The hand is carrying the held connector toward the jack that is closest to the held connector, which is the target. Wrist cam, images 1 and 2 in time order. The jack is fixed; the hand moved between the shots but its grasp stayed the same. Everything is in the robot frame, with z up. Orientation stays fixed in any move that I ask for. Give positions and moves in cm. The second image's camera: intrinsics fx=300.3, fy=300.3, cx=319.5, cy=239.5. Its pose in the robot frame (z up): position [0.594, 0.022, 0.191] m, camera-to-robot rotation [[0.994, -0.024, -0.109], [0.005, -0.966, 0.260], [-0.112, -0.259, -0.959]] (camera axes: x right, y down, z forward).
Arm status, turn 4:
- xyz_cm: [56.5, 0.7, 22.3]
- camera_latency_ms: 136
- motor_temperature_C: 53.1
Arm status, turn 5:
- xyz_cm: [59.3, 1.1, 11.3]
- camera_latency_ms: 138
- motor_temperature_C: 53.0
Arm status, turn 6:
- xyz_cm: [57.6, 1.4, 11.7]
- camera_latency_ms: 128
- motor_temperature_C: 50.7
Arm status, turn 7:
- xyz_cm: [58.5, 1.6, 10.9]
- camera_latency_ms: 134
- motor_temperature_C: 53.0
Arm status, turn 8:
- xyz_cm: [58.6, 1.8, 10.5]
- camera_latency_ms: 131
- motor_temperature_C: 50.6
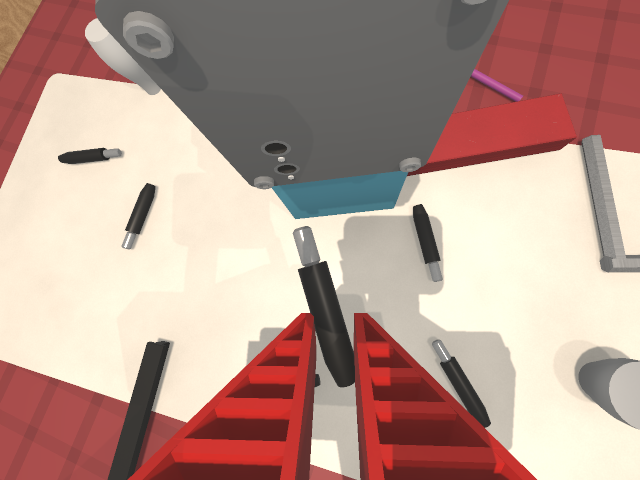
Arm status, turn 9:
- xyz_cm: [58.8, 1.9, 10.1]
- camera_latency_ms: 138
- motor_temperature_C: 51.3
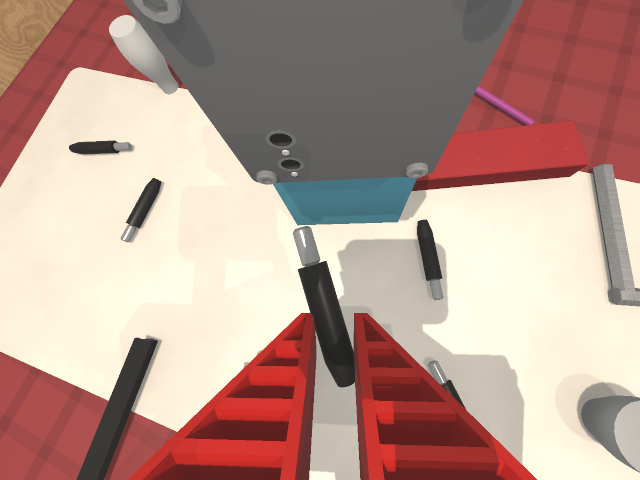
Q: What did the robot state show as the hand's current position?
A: [58.8, 1.9, 10.1]
